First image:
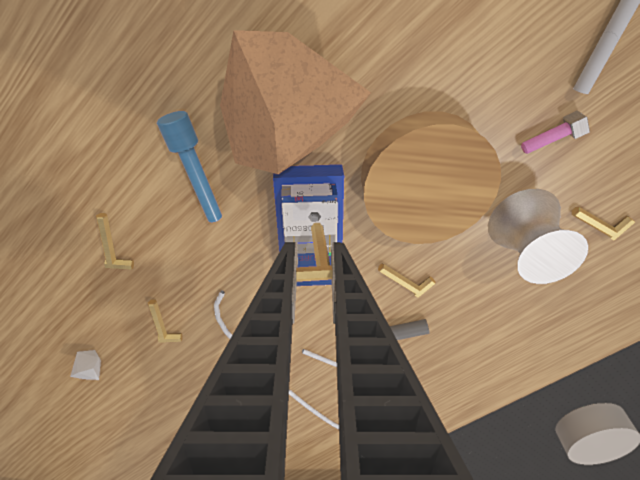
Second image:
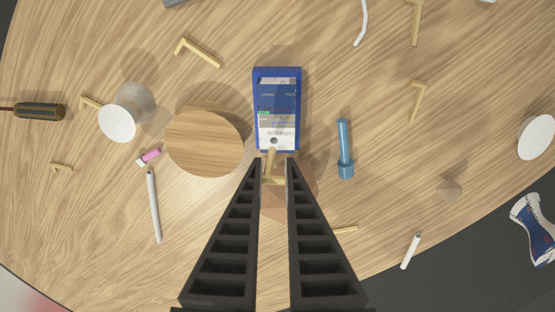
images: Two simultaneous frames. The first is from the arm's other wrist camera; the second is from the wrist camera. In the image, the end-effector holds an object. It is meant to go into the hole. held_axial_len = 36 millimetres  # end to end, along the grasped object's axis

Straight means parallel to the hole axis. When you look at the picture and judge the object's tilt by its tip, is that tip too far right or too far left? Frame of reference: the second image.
The tip is too far right.

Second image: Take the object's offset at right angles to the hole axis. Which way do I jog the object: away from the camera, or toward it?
toward
